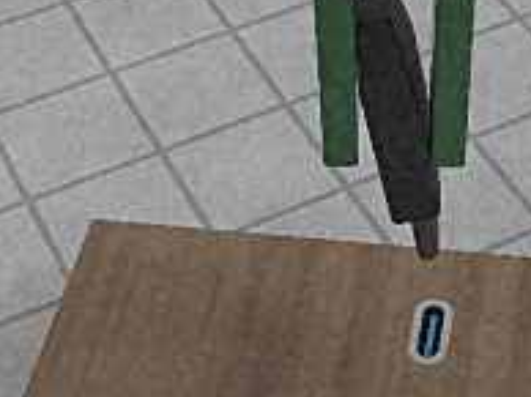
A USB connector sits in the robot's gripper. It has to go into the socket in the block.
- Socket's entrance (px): (430, 331)
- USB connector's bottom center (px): (429, 240)
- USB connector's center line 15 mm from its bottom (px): (401, 123)
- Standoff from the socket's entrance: 15.0 mm
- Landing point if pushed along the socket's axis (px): (431, 326)
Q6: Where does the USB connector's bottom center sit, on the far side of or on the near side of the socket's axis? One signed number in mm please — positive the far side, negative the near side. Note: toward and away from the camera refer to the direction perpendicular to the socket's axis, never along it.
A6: 0.7
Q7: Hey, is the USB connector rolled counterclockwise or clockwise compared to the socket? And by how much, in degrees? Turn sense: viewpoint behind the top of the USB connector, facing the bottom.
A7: Counterclockwise, 9°
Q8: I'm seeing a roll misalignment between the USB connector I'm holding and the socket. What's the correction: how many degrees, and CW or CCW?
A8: 9° CW
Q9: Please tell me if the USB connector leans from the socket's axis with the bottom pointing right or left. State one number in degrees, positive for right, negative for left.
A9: 10
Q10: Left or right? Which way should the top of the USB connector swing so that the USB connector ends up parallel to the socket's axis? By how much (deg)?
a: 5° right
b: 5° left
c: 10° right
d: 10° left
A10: c
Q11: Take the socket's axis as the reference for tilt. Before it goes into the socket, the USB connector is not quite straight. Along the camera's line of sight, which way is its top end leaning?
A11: Away from the camera
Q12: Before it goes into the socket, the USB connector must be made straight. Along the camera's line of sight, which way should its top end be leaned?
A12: Toward the camera
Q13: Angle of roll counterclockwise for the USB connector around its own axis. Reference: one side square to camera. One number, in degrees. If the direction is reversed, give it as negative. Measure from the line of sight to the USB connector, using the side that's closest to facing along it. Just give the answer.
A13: -7
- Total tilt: 15°
